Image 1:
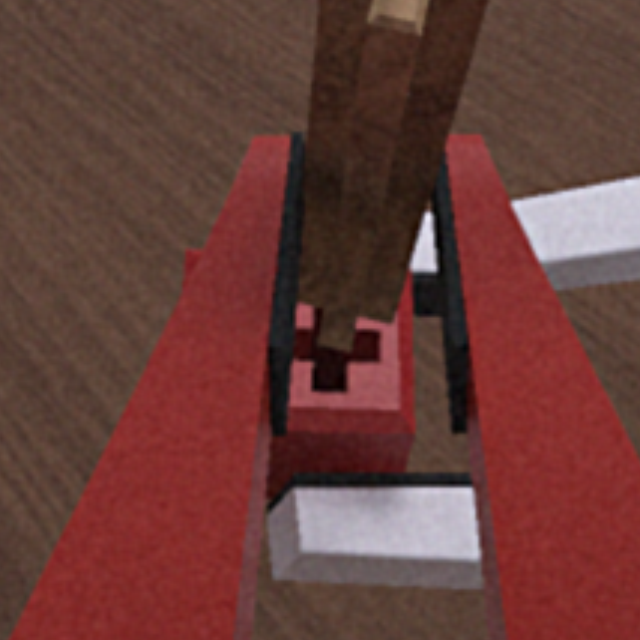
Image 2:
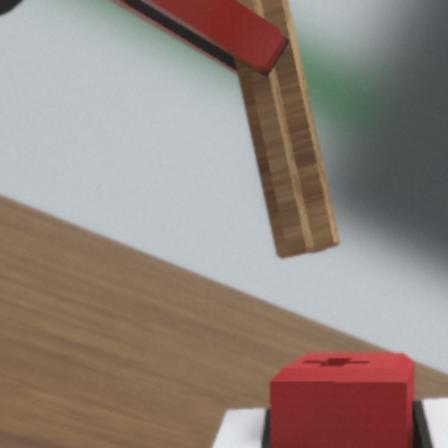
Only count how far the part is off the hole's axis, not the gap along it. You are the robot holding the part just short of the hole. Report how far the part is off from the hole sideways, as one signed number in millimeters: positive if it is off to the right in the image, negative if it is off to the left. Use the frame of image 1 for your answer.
+0.8 mm
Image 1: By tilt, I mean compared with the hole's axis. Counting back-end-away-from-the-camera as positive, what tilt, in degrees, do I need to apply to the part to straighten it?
11.8 degrees
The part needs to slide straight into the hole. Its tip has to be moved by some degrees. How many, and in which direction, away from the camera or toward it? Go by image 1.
11.8 degrees, toward the camera.
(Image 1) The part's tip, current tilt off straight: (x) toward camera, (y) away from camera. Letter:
y
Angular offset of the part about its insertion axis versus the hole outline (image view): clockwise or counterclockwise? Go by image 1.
clockwise
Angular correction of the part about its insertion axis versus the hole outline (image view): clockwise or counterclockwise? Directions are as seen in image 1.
counterclockwise
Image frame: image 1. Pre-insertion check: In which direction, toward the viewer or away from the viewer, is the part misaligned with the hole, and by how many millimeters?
Toward the viewer, 4.1 mm
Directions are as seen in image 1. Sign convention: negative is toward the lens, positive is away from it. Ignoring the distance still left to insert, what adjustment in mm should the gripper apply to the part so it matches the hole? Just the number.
4.1
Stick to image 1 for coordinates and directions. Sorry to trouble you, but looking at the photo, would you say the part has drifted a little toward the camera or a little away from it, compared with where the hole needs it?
toward
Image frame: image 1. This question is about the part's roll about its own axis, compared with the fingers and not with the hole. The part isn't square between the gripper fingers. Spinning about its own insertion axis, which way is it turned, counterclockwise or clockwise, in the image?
clockwise
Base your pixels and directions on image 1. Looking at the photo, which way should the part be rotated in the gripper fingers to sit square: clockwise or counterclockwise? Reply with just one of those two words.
counterclockwise
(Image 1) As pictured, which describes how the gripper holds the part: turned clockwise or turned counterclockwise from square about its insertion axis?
It's held turned clockwise from square.
